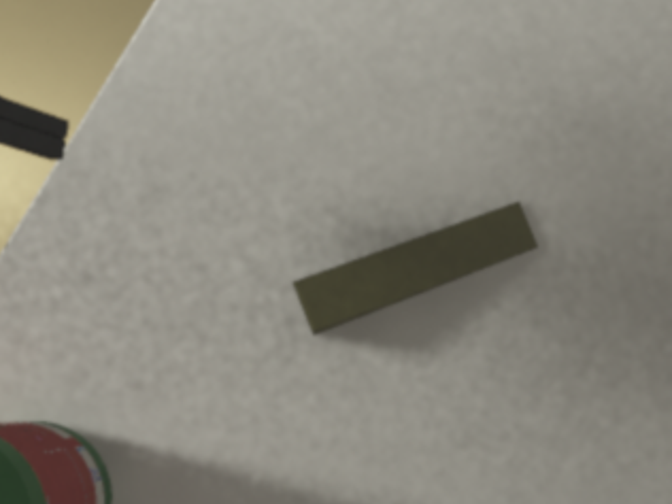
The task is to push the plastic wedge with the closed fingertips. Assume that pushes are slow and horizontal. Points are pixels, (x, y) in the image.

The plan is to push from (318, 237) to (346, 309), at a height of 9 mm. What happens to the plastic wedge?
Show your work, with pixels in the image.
In the image, it goes mostly down.
The center of mass is at (387, 277).
The push's line passes left of the center of mass.
Pushing down, left of the center of mass, turns it counterclockwise.
Answer: It slides, and turns counterclockwise by about 25° (seen from above).
